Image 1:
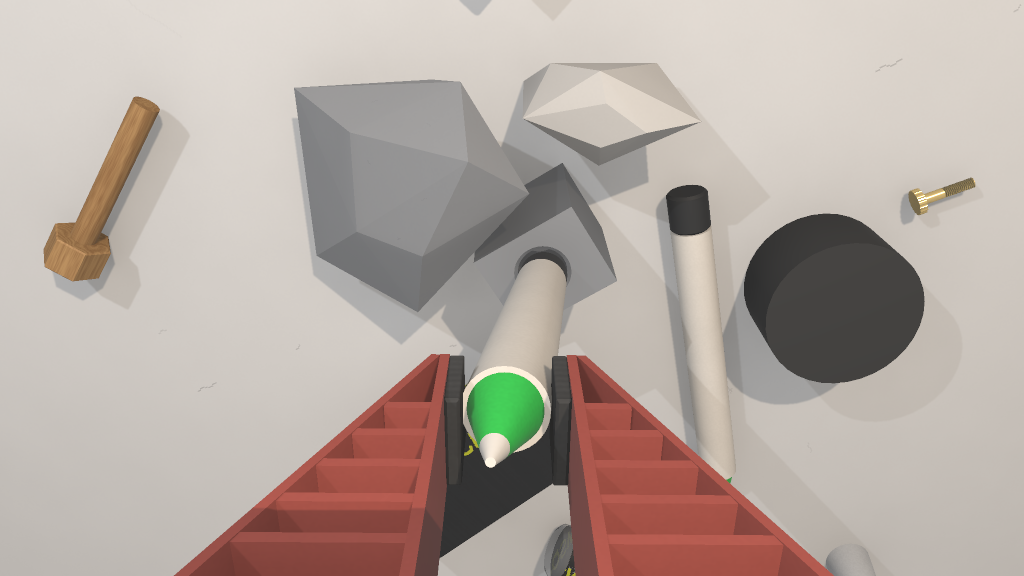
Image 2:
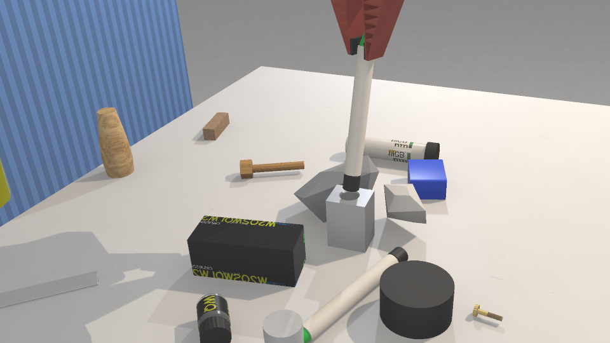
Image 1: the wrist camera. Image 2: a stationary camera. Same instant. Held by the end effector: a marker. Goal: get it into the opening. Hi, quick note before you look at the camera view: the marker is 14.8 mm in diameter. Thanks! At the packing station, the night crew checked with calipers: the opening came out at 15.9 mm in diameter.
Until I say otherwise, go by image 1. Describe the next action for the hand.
Swing the marker's back end 4° right and 14° away from the camera, pivoting on its leading end. Shift the marker 2 mm away from the camera. Then push it straight in.
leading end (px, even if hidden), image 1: (543, 274)
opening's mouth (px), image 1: (542, 272)
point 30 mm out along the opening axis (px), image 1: (546, 314)
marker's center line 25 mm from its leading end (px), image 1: (539, 290)
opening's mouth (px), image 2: (349, 195)
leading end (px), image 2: (350, 189)
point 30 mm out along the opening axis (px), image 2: (348, 165)
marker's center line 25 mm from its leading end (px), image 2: (353, 162)
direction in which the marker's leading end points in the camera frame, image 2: [-0.08, 0.96, 0.28]
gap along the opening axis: 5 mm
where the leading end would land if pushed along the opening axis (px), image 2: (350, 194)
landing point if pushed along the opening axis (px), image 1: (543, 268)
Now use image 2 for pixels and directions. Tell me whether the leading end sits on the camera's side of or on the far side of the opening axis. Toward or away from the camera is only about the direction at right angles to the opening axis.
far side
